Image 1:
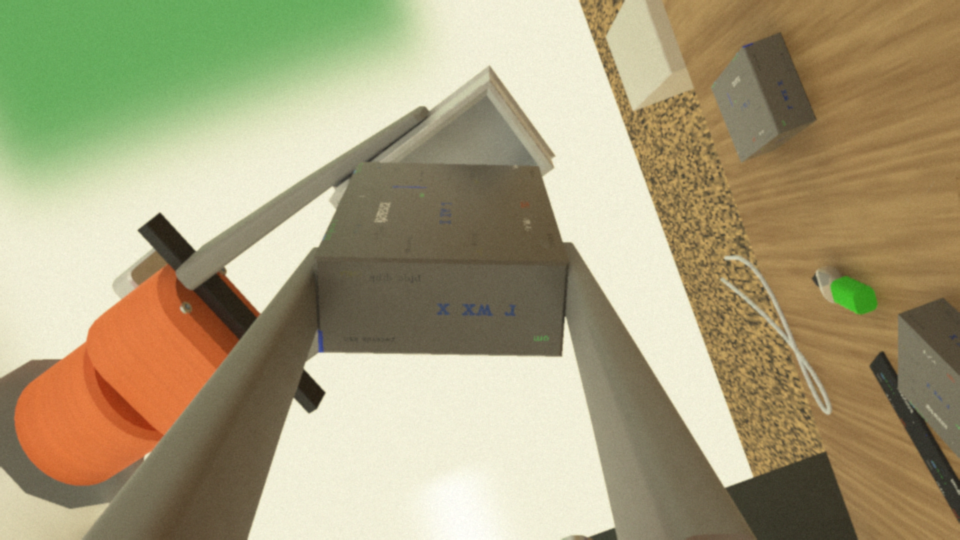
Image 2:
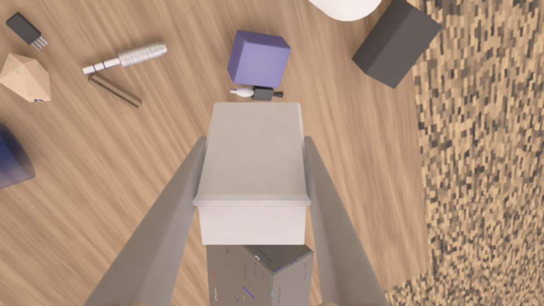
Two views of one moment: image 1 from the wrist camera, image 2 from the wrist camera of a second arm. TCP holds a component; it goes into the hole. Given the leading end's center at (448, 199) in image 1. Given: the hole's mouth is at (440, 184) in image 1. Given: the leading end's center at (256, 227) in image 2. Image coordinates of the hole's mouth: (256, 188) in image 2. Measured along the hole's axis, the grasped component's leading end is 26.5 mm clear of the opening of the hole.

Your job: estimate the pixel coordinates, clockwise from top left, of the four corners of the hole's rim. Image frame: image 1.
(344, 203), (486, 96), (538, 165), (397, 267)
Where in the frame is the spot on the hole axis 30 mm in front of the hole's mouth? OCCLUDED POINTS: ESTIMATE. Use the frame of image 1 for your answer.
(436, 208)
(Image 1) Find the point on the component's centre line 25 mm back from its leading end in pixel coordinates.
(446, 225)
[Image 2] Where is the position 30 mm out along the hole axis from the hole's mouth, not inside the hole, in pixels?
(257, 238)
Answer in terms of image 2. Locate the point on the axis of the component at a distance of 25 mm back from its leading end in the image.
(255, 265)
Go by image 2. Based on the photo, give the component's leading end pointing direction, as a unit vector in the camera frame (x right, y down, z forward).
[0.03, -0.84, -0.54]
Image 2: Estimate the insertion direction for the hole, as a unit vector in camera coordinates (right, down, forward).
[0.00, -0.84, -0.54]
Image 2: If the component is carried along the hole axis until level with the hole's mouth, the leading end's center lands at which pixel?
(255, 182)
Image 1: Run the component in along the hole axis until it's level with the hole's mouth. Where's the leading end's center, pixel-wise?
(451, 179)
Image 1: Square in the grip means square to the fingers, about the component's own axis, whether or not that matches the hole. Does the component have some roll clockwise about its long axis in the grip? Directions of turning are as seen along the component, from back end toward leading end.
yes
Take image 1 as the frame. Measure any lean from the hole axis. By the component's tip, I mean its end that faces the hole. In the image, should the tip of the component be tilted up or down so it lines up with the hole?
down
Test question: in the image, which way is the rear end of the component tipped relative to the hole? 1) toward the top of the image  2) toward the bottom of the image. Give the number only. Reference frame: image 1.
2
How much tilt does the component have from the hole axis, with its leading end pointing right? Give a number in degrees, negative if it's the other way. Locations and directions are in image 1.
-0.8
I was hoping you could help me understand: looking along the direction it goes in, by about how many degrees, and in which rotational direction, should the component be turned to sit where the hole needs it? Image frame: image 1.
38.4° counterclockwise
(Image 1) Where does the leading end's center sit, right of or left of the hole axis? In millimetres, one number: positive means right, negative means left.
3.6
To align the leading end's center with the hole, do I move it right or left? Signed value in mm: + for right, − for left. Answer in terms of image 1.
-3.6
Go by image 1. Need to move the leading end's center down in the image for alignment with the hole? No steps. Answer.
yes
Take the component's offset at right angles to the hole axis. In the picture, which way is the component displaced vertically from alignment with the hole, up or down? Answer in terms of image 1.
Up
